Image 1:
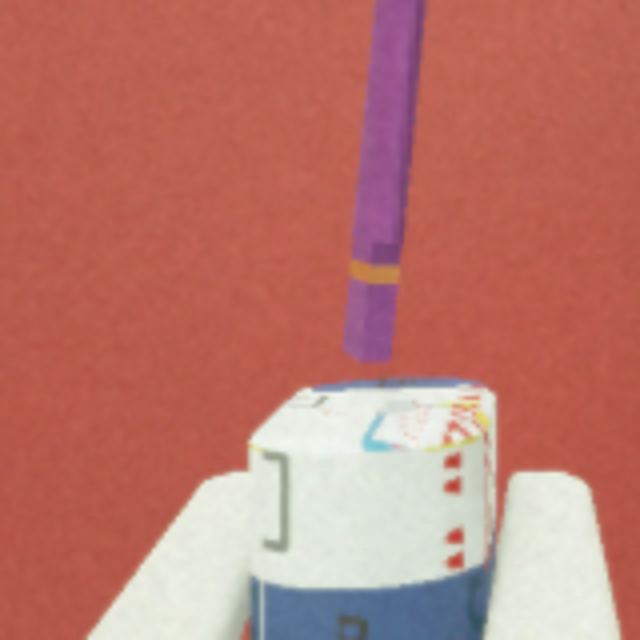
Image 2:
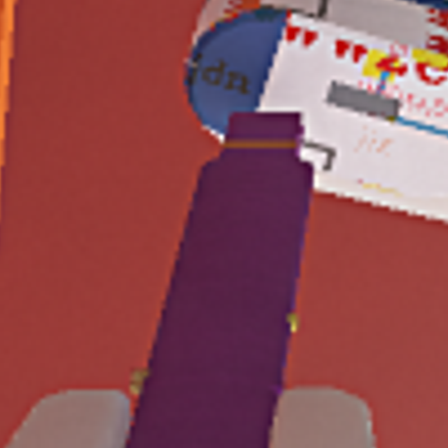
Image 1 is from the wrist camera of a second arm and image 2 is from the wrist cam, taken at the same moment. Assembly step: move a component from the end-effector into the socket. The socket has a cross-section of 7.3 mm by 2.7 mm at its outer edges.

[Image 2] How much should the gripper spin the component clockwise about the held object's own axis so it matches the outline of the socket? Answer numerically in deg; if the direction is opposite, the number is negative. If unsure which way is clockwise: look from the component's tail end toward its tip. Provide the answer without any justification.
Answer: +19
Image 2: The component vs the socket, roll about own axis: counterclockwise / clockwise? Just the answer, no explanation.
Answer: counterclockwise
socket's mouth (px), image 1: (399, 406)
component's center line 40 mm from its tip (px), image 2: (216, 367)
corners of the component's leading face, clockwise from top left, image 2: (230, 111), (303, 110), (304, 133), (232, 133)
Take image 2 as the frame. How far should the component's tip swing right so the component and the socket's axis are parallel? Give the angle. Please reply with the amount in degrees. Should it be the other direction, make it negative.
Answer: 0
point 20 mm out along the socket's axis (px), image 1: (397, 139)
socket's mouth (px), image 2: (363, 101)
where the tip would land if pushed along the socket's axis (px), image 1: (366, 392)
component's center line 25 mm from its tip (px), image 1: (396, 48)
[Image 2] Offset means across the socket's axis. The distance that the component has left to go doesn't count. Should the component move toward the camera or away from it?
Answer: toward
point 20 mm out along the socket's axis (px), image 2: (347, 225)
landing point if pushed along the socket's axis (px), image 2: (271, 106)
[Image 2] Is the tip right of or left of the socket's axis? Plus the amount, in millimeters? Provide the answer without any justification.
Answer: left, 8.8 mm
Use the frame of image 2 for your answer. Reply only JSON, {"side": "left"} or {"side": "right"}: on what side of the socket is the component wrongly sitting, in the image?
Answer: {"side": "left"}
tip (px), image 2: (267, 122)
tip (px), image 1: (365, 356)
